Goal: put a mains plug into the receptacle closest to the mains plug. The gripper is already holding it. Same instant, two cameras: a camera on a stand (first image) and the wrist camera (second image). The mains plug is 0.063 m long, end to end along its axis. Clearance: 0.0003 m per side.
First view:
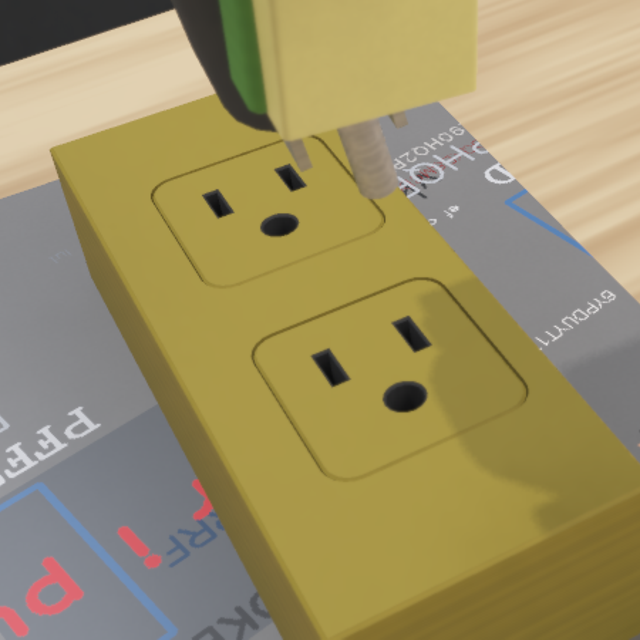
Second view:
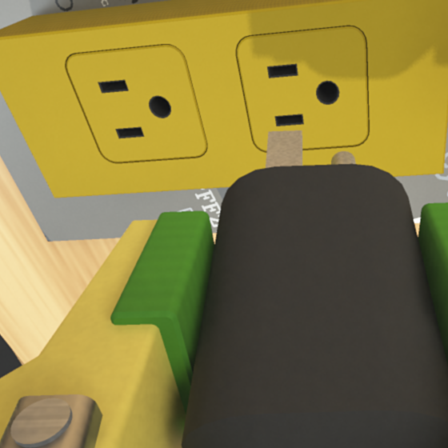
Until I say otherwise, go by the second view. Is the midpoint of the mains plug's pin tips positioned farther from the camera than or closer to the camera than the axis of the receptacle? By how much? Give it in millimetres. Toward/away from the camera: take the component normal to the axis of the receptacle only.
1.0 mm closer
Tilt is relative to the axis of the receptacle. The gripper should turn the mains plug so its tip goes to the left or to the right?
So the tip goes to the right.
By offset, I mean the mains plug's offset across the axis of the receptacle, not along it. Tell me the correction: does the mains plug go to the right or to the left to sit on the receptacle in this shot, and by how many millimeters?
To the left, 4.6 millimeters
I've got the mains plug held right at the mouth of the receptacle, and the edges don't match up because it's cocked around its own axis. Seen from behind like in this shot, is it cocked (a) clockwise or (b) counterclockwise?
a
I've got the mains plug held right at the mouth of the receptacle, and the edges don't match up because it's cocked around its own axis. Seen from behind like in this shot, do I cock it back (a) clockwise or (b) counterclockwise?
b
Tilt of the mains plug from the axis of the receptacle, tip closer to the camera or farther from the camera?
Closer
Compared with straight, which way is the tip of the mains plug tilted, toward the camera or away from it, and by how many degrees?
Toward the camera, 8°
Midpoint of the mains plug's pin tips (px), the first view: (361, 159)
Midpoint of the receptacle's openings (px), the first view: (386, 371)
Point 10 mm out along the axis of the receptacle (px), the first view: (378, 318)
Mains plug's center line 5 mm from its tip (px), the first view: (351, 128)
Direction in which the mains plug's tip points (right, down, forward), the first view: [0.16, 0.67, 0.72]
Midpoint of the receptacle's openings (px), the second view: (305, 94)
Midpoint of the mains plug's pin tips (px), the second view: (313, 161)
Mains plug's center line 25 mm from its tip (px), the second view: (316, 250)
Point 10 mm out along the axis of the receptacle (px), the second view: (302, 108)
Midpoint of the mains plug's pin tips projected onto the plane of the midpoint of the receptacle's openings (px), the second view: (323, 94)
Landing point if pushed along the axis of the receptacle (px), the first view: (399, 392)
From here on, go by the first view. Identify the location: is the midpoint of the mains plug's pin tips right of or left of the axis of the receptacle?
Right
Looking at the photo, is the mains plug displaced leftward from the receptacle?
No
